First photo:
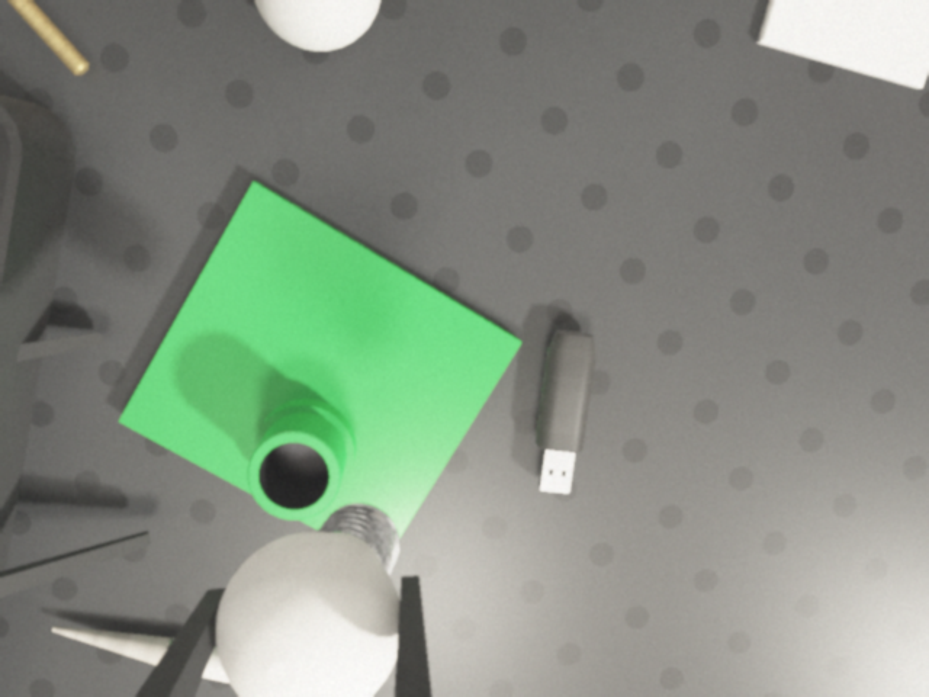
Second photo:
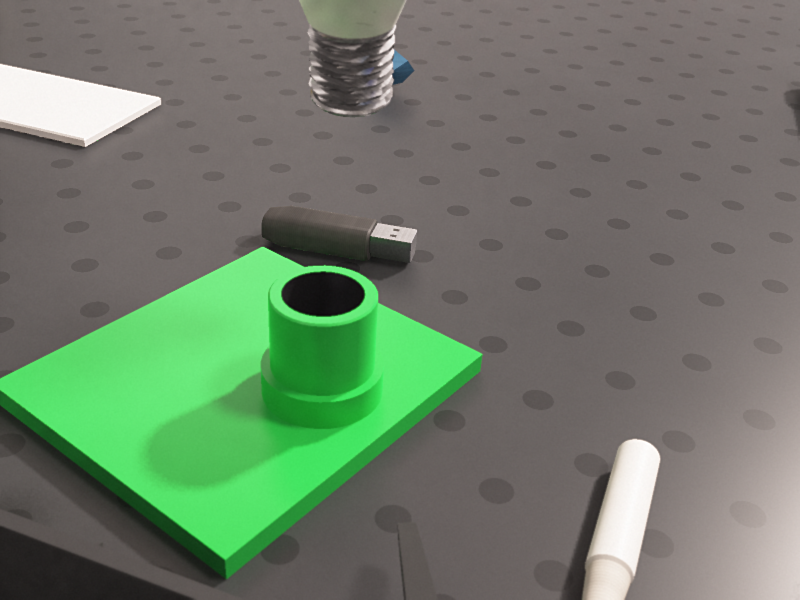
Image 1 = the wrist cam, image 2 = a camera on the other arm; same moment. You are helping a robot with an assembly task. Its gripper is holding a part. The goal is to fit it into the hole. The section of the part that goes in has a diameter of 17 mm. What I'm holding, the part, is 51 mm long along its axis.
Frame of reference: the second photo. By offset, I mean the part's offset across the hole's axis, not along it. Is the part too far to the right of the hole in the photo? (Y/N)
Y

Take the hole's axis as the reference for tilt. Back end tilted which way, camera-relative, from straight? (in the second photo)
Toward the camera.

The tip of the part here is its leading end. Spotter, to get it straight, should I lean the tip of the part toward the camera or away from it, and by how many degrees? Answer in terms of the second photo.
Toward the camera, 10°

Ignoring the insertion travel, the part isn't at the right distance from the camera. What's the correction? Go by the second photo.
Bring it closer to the camera.

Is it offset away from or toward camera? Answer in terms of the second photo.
Away
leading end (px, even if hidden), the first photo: [361, 538]
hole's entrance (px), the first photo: [294, 476]
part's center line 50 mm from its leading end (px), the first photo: [284, 670]
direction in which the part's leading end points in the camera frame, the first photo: [0.12, -0.19, 0.97]
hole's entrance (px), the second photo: [323, 293]
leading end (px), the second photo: [351, 96]
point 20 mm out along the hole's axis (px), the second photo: [324, 207]
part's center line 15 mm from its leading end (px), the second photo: [351, 27]
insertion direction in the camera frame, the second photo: [-0.05, 0.83, 0.55]
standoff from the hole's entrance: 35.7 mm
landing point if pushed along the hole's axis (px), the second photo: [347, 249]
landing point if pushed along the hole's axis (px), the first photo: [370, 482]

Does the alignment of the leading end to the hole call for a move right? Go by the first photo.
no

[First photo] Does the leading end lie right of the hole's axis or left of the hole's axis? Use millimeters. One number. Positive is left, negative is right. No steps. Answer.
-18.3
